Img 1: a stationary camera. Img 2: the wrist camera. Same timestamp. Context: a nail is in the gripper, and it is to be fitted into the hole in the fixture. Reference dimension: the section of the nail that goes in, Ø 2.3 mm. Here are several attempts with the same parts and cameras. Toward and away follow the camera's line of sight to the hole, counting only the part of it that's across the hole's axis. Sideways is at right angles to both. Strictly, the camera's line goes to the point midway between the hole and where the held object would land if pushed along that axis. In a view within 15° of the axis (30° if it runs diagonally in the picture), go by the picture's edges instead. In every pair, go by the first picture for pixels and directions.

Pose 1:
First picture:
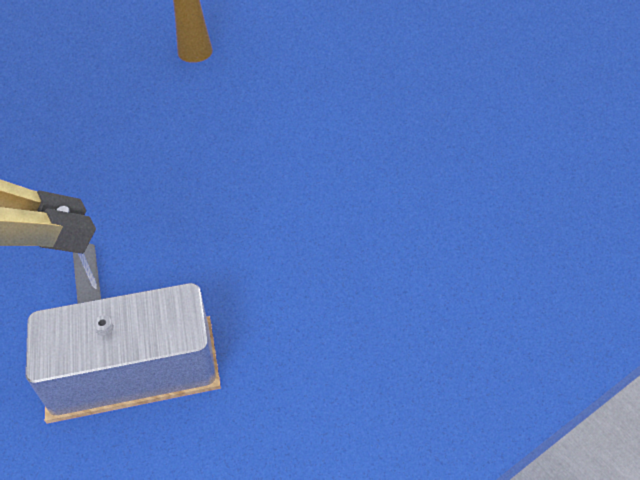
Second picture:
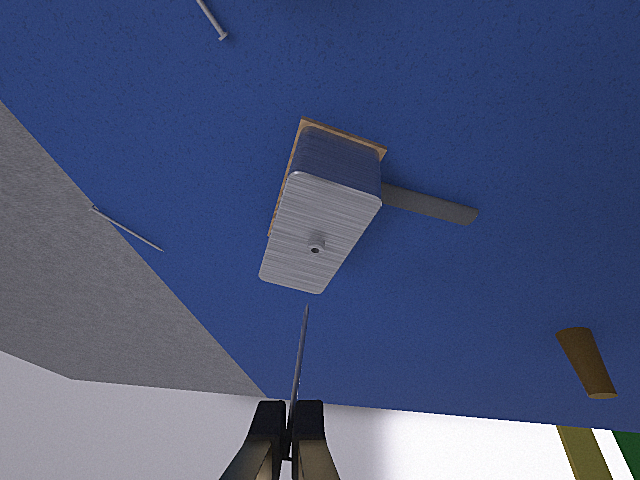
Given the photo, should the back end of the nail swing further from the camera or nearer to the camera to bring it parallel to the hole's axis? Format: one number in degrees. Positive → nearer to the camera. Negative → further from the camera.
0.0
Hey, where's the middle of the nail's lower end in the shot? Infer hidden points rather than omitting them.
(96, 288)
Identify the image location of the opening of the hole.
(102, 322)
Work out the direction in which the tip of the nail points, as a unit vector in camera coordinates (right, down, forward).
[0.01, 0.63, 0.78]

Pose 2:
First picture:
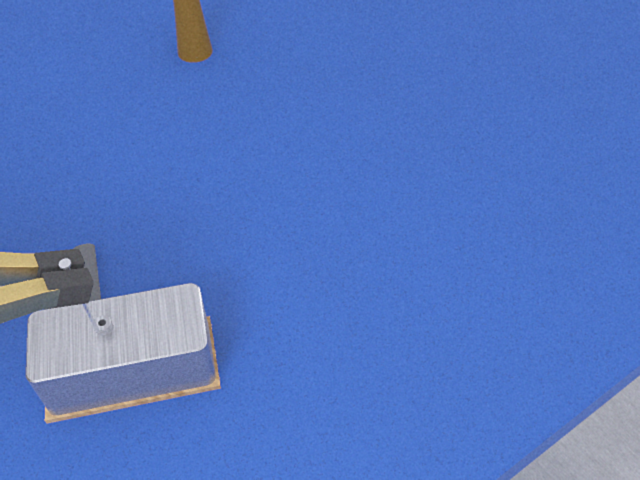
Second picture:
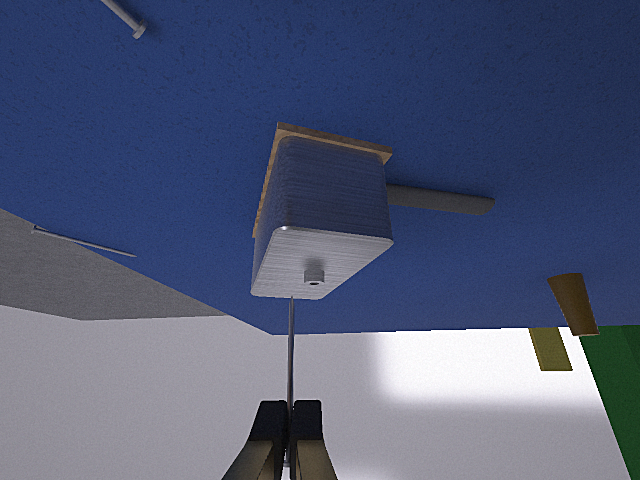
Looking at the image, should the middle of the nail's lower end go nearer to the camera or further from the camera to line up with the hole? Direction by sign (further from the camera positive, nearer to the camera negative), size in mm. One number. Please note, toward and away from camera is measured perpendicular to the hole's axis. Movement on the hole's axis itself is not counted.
9.2
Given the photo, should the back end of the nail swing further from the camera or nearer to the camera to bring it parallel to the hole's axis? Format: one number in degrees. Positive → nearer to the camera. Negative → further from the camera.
0.4
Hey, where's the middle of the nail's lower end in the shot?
(98, 333)
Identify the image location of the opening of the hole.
(102, 322)
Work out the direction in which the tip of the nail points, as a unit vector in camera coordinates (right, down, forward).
[0.02, 0.63, 0.78]
